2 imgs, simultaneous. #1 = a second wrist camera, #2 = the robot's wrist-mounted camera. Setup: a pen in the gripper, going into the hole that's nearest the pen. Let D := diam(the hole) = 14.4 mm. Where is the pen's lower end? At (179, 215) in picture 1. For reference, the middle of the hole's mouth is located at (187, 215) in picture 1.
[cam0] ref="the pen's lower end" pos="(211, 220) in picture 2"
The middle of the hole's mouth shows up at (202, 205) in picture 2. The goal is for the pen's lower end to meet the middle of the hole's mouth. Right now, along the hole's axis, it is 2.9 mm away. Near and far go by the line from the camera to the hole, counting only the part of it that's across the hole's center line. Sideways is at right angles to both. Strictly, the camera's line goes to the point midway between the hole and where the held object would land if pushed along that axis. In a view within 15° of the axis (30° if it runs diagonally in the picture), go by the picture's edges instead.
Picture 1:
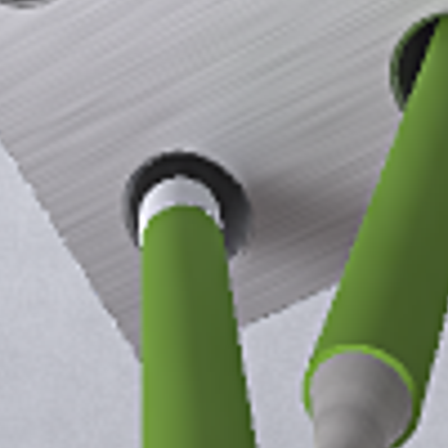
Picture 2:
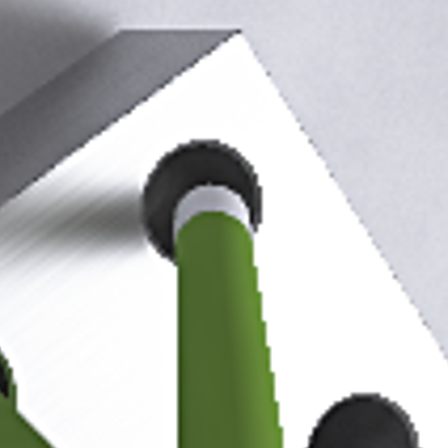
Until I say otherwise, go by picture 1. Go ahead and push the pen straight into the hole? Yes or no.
No. Swing the pen's back end 10° to the left and 18° away from the viewer, pivoting on its leading end. Then push it straight in.
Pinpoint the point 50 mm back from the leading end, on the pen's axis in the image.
(194, 391)
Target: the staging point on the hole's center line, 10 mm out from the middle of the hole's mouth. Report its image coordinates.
(162, 257)
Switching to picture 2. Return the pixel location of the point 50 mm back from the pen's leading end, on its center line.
(225, 389)
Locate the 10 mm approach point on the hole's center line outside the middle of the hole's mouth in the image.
(230, 213)
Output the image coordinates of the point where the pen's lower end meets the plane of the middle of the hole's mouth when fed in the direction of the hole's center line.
(204, 217)
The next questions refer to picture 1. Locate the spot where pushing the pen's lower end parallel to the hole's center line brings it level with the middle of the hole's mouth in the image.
(186, 203)
